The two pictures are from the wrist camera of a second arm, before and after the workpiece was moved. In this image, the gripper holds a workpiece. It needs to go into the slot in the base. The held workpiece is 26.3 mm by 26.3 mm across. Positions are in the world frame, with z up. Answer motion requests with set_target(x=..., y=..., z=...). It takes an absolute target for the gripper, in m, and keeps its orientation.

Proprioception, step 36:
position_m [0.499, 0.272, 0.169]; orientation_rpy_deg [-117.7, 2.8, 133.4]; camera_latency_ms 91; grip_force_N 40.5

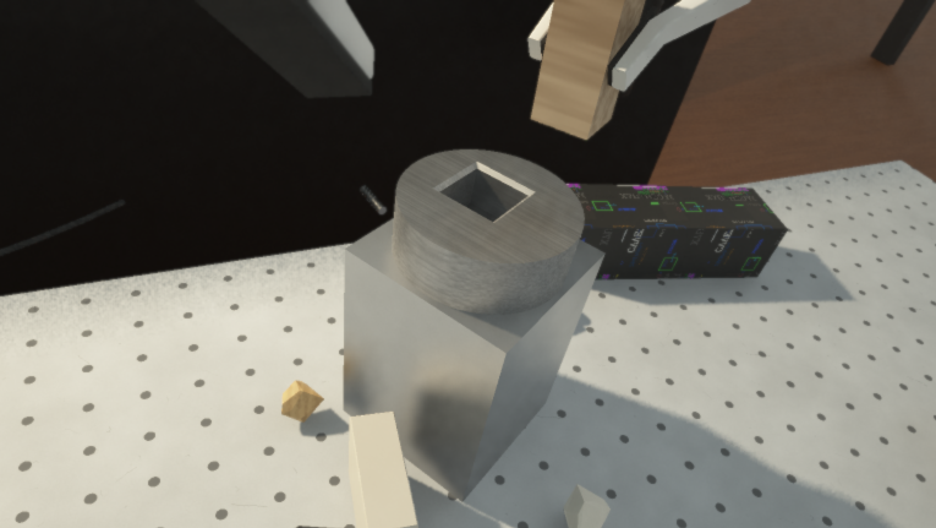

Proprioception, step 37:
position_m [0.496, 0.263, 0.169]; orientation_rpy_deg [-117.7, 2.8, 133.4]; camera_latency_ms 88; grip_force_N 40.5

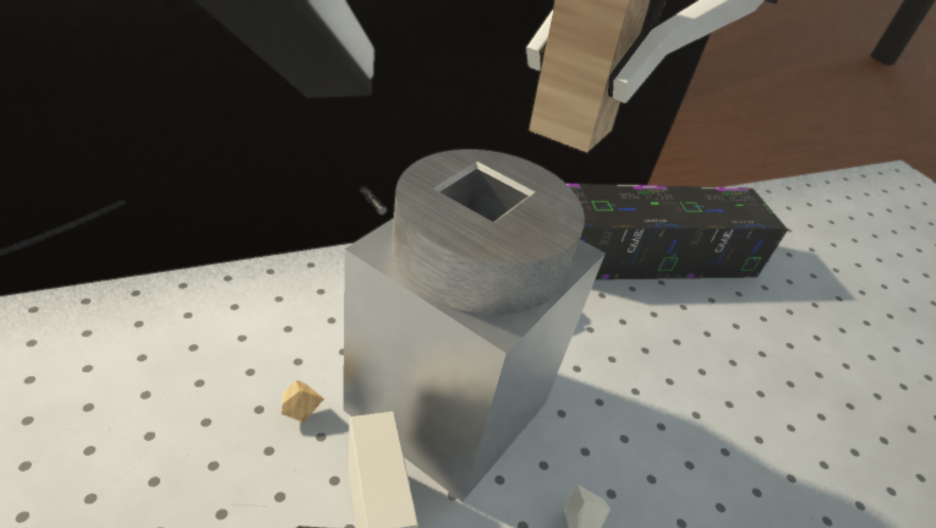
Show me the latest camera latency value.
88 ms

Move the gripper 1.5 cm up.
set_target(x=0.496, y=0.263, z=0.184)

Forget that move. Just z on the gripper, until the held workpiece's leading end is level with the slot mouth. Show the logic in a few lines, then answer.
Now at [0.496, 0.263, 0.169]
Move by [0.000, 0.000, -0.030]
x: 0.496 + 0.000 = 0.496
y: 0.263 + 0.000 = 0.263
z: 0.169 - 0.030 = 0.139
So: set_target(x=0.496, y=0.263, z=0.139)
